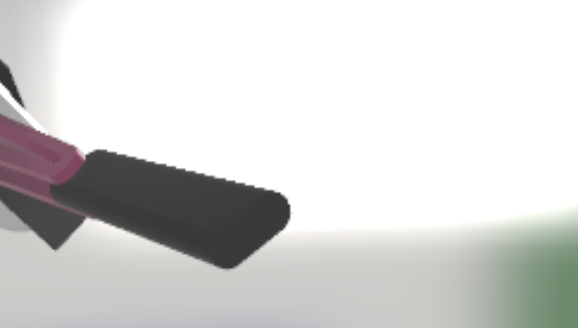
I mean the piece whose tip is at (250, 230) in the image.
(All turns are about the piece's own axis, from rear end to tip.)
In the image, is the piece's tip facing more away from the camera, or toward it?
toward
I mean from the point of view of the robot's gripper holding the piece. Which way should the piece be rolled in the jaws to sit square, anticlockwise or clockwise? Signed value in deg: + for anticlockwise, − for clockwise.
-11
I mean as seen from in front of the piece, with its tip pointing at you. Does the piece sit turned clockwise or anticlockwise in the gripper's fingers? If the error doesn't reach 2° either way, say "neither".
clockwise
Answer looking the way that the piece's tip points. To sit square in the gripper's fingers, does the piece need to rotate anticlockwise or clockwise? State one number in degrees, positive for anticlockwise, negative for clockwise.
-11
